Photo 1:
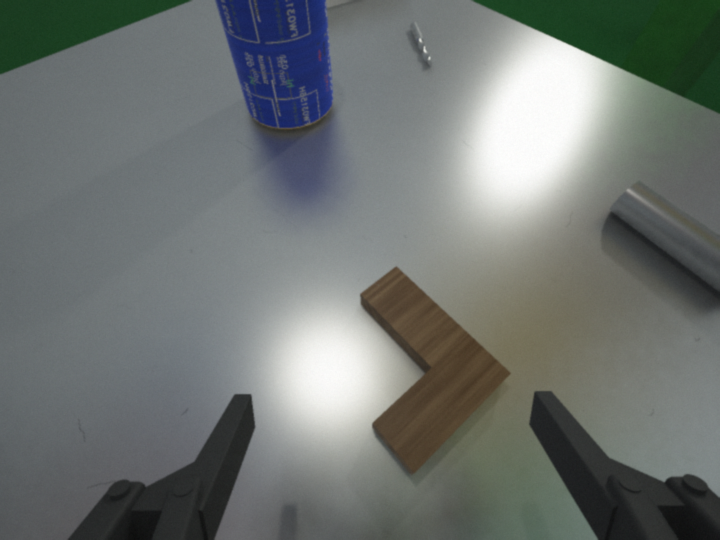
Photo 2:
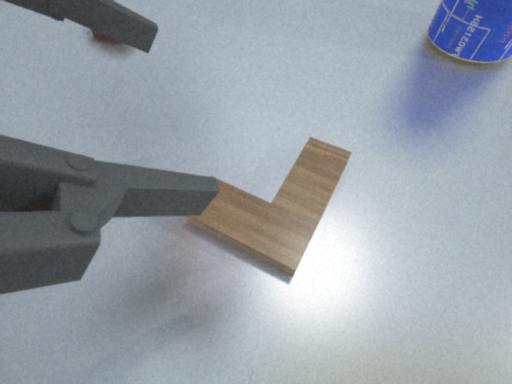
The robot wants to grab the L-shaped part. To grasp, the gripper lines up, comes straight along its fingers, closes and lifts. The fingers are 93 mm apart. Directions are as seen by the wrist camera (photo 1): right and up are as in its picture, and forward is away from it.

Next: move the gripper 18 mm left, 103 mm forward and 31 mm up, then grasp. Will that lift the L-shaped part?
No

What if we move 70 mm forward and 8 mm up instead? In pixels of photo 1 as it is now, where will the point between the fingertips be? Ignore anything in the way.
(381, 345)

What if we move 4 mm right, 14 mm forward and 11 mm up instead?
(399, 367)

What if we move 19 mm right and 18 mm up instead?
(448, 356)

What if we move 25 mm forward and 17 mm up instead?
(387, 345)
